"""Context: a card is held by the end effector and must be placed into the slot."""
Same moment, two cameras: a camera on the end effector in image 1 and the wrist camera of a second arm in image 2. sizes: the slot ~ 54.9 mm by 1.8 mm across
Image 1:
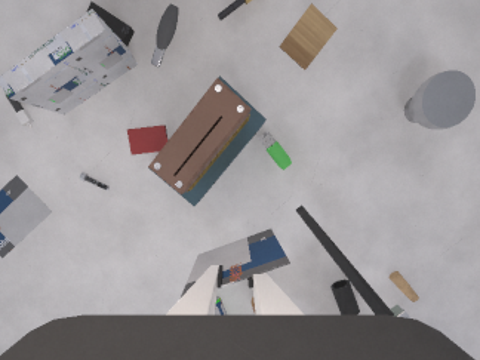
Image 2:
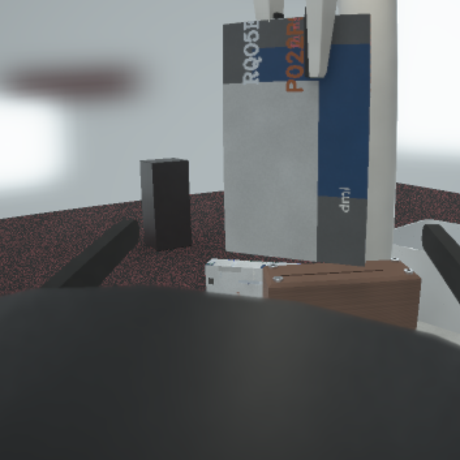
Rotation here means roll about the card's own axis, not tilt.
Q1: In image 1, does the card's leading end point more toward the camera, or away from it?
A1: Away
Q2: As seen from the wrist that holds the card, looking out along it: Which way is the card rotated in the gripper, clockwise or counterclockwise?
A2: Counterclockwise
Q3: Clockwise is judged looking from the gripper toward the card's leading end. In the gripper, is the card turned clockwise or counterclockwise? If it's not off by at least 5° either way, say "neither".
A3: Counterclockwise
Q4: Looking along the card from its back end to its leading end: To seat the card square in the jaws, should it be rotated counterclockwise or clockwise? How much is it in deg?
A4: Clockwise, 20°
